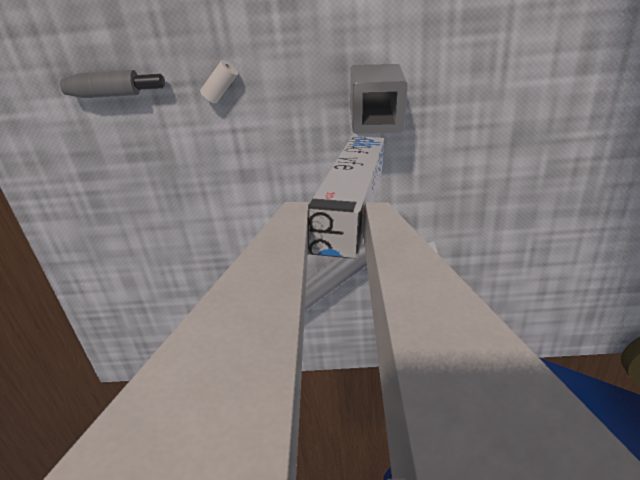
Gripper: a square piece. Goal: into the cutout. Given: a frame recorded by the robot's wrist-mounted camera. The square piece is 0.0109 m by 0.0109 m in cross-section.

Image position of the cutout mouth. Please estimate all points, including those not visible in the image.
[379, 108]

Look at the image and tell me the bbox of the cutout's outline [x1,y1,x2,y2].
[362, 91, 397, 125]

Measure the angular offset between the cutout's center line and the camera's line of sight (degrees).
22°

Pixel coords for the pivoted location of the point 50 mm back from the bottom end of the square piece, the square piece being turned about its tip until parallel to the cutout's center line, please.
[380, 236]

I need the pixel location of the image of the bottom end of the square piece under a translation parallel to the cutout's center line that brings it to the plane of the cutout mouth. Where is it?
[363, 129]

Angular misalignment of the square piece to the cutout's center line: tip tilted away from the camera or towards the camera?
Away

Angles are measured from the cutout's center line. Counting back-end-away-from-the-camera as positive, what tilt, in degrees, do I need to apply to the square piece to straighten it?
15 degrees

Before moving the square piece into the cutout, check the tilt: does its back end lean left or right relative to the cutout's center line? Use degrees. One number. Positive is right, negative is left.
-7

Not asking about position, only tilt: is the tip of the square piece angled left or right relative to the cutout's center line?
Right

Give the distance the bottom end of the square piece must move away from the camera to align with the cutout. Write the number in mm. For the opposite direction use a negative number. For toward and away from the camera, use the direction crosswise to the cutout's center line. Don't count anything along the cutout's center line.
-6.5

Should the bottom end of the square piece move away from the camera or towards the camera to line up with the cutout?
Towards

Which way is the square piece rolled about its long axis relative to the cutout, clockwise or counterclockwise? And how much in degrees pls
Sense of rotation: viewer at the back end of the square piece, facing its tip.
Clockwise, 2°
